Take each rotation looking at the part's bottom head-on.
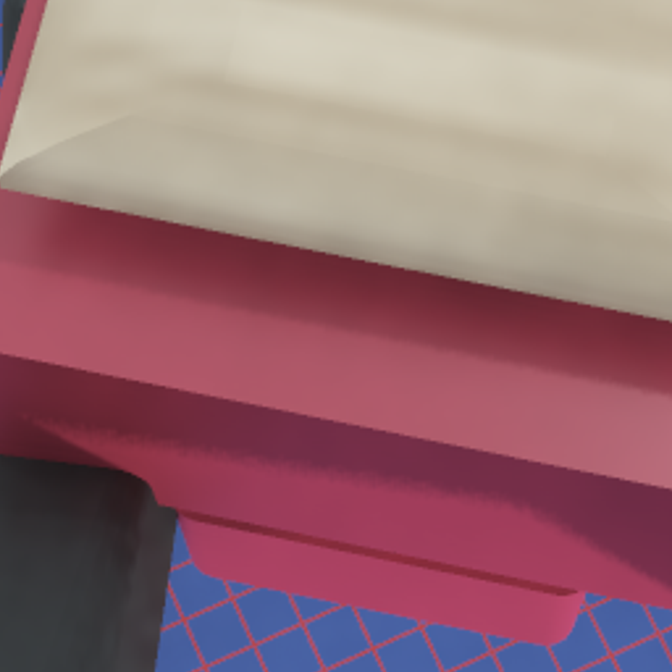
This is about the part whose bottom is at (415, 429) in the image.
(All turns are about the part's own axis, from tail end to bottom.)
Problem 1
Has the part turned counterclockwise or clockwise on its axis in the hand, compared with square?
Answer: Counterclockwise
